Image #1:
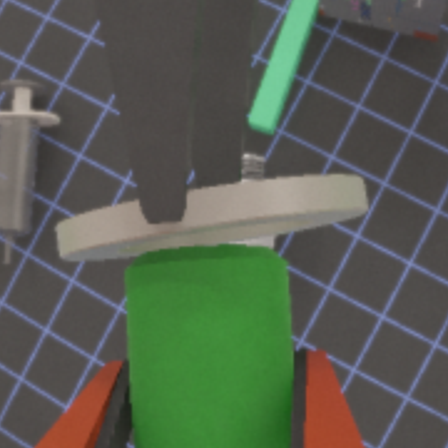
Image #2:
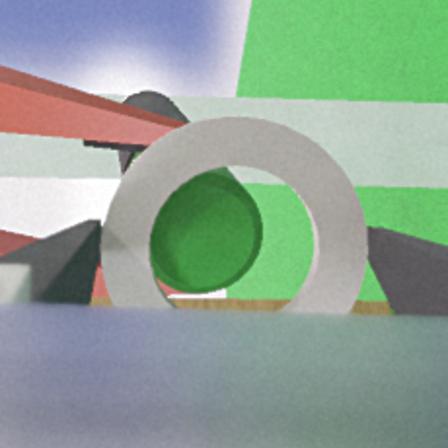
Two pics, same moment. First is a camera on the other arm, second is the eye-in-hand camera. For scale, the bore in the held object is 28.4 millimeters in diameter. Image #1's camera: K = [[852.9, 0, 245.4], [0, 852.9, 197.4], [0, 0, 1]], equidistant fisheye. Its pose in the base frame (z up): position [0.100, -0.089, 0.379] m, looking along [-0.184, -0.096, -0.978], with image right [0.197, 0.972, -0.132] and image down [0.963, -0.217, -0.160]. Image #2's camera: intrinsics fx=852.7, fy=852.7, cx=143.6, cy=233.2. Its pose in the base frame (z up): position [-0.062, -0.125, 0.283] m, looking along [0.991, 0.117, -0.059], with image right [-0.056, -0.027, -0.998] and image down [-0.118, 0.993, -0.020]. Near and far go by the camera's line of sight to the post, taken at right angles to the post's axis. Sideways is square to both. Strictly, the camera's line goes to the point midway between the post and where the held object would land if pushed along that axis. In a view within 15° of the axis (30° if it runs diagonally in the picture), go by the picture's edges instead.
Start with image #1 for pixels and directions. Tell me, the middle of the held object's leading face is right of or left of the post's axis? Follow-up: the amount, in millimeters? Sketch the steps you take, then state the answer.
Leading end at (215, 237), post at (205, 253)
Gap along the axis ≈ 2.8 mm
Pushed straight on, it lands at (216, 256)
Its miss has a component of 10.8 px right
Scale that way ≈ 7.13 px/mm
Offset = 10.8 / 7.13 = 1.5 mm
So: right, 1.5 mm

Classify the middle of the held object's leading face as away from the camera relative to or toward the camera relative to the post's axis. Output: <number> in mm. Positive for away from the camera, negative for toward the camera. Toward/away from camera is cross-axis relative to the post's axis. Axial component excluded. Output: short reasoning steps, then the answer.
Image #1: leading end at (215, 237), post at (205, 253)
Image #2: leading end at (231, 245), post at (202, 237)
Let g be the gap along the axis, d the offset away from image #1's camera, and s the offset to the right in image #1
s ≈ 1.5 mm
In image #1 it looks 2.2 mm out along the axis: 0.99 g - 0.11 d = 2.2
In image #2 it looks 3.9 mm across the axis (right is positive): 0.95 d - 0.31 s = 3.9
Solving: g = 2.7 mm, d = 4.6 mm
So: 4.6

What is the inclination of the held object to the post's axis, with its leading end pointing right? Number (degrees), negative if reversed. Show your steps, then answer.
Leading end at (215, 237)
10 mm back along its center line: (204, 169)
If it were straight, that would be at (211, 169)
The difference has a component of 6.9 px left
At about 6.9 px/mm, that's 6.9 / 6.9 = 1.0 mm
Its tail end leans asin(1.0 / 10) = 6° that way, so its leading end points right
So: 6

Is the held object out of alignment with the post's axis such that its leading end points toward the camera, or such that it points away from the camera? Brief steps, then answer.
Leading end at (215, 237)
10 mm back along its center line: (204, 169)
If it were straight, that would be at (211, 169)
The difference has a component of 1.0 px toward the camera
At about 1.46 px/mm, that's 1.0 / 1.46 = 0.7 mm
Its tail end leans asin(0.7 / 10) = 4° that way, so its leading end points away from the camera
So: away

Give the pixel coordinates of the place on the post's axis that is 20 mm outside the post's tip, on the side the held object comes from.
(197, 113)

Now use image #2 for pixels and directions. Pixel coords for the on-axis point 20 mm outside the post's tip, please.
(218, 271)

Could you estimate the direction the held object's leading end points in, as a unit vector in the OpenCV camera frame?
[0.02, -0.17, 0.99]

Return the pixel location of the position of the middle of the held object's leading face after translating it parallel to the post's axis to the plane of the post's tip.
(229, 241)

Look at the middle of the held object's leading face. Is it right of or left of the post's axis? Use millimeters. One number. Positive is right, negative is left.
3.8

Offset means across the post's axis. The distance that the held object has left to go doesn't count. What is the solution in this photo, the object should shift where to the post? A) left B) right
A
